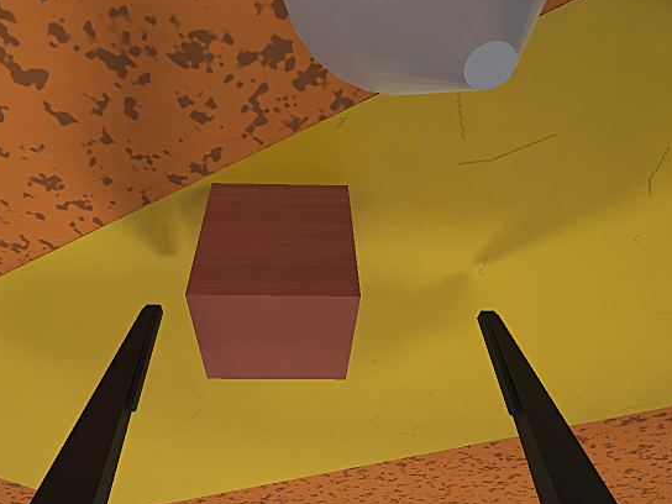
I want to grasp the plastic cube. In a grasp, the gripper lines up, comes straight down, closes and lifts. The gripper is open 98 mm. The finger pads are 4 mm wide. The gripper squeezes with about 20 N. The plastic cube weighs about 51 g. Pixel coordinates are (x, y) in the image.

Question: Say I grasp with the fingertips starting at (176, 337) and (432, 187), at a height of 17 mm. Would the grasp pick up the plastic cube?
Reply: Yes.
